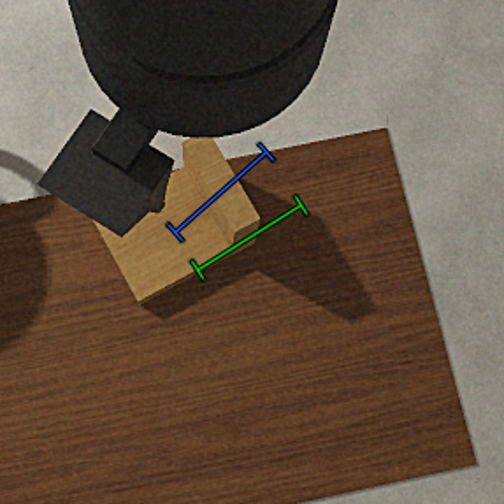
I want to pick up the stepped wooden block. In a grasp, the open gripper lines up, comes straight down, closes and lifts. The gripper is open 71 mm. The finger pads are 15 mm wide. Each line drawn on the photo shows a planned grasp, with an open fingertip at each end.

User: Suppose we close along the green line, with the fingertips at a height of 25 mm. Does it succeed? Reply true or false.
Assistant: true
